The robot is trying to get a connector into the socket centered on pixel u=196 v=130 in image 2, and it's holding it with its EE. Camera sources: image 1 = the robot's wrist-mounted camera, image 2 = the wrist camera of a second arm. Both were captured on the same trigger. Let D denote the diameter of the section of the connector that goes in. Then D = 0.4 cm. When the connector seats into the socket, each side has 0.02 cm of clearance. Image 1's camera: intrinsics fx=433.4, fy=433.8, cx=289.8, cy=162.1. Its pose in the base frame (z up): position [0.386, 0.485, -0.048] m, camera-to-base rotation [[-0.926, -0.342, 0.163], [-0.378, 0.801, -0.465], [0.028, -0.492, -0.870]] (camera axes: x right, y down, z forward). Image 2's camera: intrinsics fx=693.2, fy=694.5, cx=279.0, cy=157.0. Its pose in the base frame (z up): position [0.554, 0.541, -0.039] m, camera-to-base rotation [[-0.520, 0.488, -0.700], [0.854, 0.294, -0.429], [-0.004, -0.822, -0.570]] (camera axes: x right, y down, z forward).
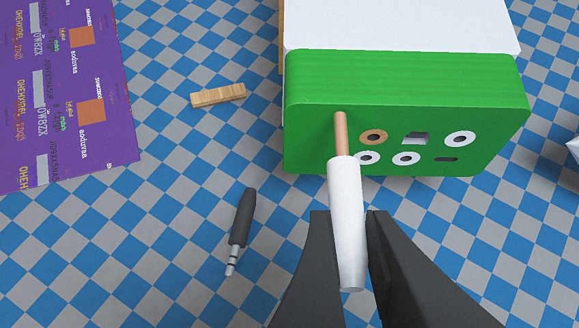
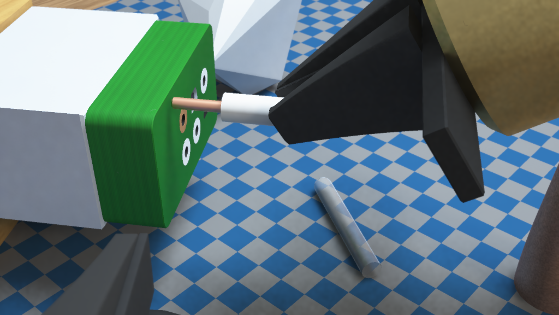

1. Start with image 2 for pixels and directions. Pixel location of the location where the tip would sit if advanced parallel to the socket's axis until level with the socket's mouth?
[168, 102]

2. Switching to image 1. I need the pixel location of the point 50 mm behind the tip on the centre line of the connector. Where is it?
[350, 272]

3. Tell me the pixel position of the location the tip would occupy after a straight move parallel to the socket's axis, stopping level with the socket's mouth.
[339, 110]

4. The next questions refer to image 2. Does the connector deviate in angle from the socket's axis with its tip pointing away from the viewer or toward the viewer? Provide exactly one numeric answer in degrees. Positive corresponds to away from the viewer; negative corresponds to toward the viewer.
-1

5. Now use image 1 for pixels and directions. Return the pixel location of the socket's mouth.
[406, 158]

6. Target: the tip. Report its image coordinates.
[339, 113]

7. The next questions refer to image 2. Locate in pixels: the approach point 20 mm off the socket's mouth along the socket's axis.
[245, 134]

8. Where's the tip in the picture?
[172, 102]

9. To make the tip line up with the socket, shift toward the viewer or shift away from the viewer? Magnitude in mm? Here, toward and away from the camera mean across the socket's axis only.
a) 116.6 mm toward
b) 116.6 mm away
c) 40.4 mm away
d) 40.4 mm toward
c

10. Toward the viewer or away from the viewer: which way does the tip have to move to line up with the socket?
away

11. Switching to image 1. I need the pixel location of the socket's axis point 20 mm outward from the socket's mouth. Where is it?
[413, 207]

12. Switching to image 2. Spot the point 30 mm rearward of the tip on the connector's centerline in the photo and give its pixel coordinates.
[259, 110]
